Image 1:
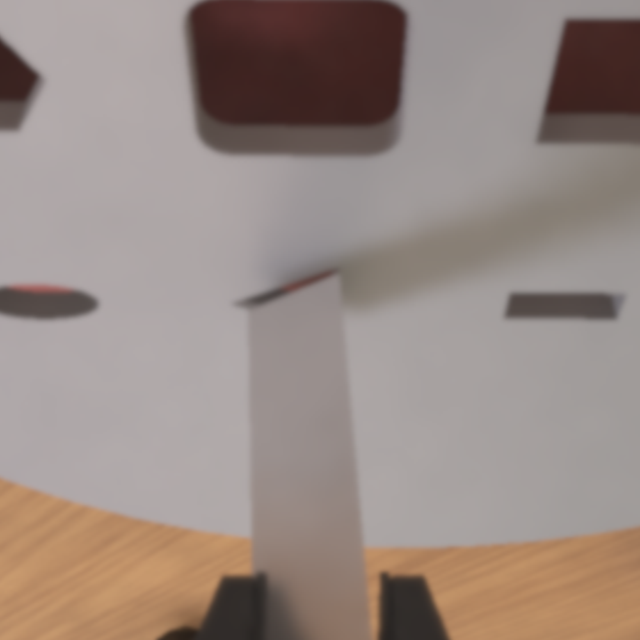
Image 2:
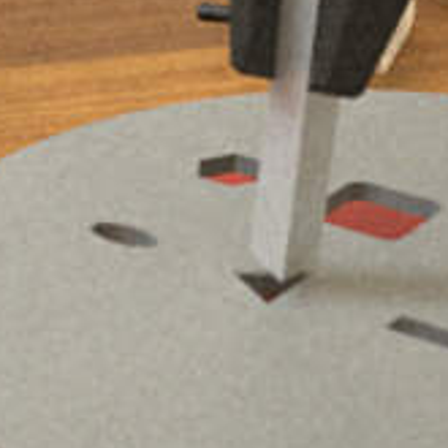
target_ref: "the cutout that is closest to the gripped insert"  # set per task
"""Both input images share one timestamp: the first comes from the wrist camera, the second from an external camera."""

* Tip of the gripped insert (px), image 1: (308, 307)
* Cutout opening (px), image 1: (301, 304)
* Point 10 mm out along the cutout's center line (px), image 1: (300, 387)
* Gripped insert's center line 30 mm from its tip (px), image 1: (326, 594)
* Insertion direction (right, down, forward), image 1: [0.00, -0.77, 0.64]
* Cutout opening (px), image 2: (269, 281)
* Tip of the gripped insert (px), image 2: (283, 264)
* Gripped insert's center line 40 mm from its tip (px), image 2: (314, 23)
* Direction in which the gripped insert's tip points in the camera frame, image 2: [-0.05, 0.90, 0.43]
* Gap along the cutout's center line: 2.2 mm
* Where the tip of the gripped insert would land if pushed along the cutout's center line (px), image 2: (282, 277)
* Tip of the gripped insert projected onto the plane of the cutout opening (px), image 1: (309, 290)
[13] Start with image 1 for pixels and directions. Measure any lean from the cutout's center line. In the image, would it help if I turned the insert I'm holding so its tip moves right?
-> Yes
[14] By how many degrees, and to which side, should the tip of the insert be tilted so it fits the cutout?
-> 4° to the right
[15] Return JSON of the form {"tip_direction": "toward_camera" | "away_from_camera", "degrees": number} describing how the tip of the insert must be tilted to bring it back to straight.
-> {"tip_direction": "toward_camera", "degrees": 3}
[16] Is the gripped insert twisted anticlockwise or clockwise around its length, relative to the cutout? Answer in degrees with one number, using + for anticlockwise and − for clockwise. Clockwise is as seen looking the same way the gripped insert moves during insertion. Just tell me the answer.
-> +1
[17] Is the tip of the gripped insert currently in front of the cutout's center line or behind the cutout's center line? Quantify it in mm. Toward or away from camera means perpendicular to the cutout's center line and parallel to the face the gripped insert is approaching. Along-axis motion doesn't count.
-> In front, 2.6 mm
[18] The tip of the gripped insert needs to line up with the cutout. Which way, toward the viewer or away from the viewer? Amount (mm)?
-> Away, 2.6 mm
